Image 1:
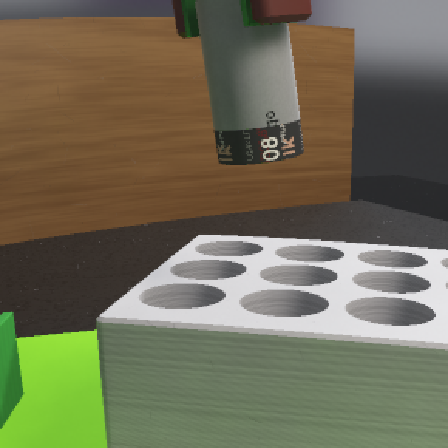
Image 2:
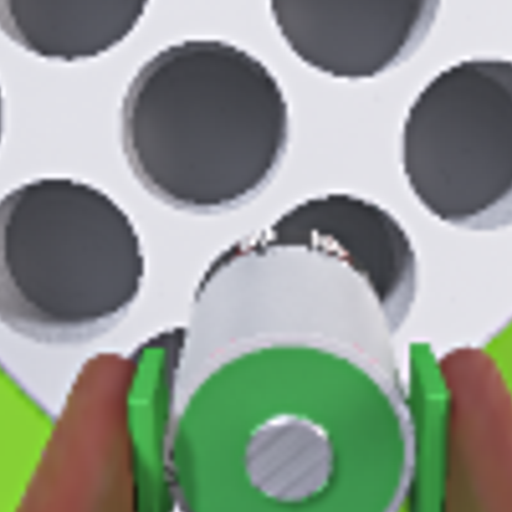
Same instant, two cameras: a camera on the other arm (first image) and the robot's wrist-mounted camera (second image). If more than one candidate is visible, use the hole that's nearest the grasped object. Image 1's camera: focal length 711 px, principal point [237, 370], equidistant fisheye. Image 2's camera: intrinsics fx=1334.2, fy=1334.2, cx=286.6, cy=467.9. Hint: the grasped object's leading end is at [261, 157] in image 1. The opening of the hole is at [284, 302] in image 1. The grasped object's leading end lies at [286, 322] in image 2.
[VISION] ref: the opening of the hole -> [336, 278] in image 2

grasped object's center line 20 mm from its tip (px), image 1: [252, 92]
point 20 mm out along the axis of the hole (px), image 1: [285, 238]
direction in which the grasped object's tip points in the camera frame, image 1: [0.14, 0.89, 0.43]
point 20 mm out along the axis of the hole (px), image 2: [347, 292]
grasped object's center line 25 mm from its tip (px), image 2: [287, 379]
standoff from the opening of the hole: 43.7 mm
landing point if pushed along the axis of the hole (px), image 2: [273, 286]
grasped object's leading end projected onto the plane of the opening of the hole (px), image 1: [260, 294]
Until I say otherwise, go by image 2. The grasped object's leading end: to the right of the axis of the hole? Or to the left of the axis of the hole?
left
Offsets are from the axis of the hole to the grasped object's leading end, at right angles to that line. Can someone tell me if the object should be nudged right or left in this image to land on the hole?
It should be nudged right.
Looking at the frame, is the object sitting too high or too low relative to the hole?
Too low
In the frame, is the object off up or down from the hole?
down
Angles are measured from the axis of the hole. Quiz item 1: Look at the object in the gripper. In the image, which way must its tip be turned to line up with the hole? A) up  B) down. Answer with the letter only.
B
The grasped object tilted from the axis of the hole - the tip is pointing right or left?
right
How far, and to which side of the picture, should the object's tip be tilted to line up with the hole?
2.7° to the left
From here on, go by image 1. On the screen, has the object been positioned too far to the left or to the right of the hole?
It has been positioned too far to the left.
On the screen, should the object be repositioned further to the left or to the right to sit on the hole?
It should be repositioned further to the right.
